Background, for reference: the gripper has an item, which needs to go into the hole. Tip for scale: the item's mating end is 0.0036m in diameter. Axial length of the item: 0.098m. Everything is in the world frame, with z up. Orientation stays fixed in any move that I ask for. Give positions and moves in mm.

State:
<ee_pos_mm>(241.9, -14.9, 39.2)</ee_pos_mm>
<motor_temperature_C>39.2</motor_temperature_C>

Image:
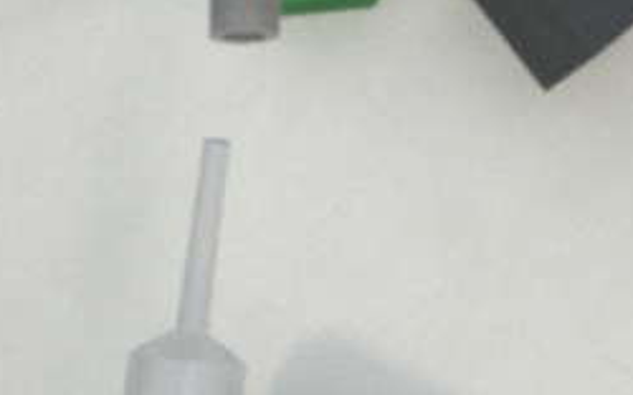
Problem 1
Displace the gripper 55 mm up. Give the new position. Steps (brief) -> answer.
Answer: Now at (241.9, -14.9, 39.2)
Move by (0.0, 0.0, 55.0)
x: 241.9 + 0.0 = 241.9
y: -14.9 + 0.0 = -14.9
z: 39.2 + 55.0 = 94.2
Final answer: (241.9, -14.9, 94.2)
